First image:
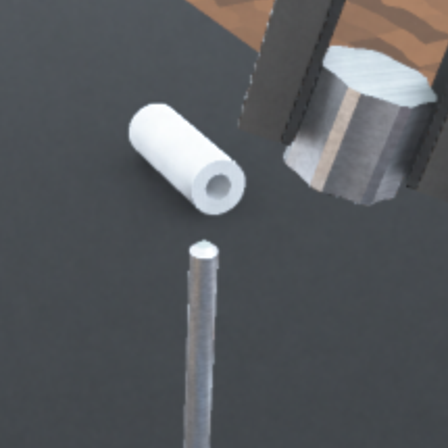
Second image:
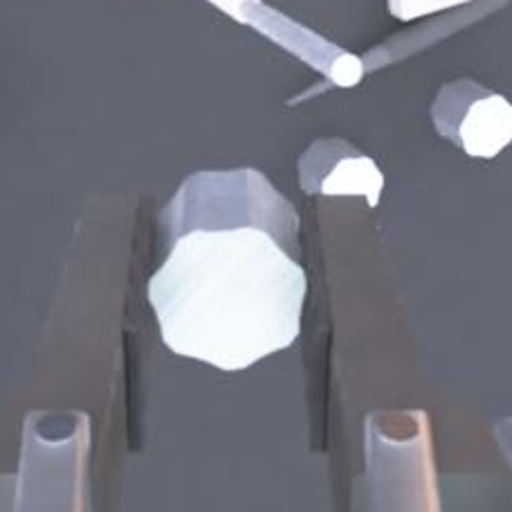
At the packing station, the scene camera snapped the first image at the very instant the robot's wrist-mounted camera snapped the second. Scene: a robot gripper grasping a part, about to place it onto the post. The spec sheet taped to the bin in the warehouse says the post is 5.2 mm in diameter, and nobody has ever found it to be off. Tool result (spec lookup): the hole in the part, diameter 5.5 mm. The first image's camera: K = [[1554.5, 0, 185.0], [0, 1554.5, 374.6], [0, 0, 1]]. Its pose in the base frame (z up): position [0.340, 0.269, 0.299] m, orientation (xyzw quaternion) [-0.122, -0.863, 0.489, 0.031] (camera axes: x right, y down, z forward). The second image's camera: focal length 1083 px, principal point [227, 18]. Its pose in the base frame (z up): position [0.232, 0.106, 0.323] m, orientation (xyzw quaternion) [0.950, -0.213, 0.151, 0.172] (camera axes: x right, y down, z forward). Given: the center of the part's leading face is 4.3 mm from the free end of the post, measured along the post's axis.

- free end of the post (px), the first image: [204, 245]
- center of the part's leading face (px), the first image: [339, 173]
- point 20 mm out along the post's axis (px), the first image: [207, 148]
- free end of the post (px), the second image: [350, 72]
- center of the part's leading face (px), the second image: [228, 230]
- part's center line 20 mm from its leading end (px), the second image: [228, 294]
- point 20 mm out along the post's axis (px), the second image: [399, 103]
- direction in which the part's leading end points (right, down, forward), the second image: [0.00, -0.27, 0.96]
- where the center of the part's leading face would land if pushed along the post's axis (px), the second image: [221, 221]
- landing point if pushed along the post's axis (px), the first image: [337, 192]
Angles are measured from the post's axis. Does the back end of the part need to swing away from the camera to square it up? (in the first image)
No
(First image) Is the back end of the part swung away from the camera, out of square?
Yes
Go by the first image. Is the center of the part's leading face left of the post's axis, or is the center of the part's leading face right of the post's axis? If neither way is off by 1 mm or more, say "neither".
right
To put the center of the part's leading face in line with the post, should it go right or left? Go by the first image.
left
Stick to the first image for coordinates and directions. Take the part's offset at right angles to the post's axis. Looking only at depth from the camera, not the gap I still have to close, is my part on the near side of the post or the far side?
It's on the far side.
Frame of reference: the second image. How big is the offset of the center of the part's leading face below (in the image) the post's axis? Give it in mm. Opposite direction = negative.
23.7
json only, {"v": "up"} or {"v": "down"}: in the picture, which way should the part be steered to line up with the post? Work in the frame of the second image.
{"v": "up"}
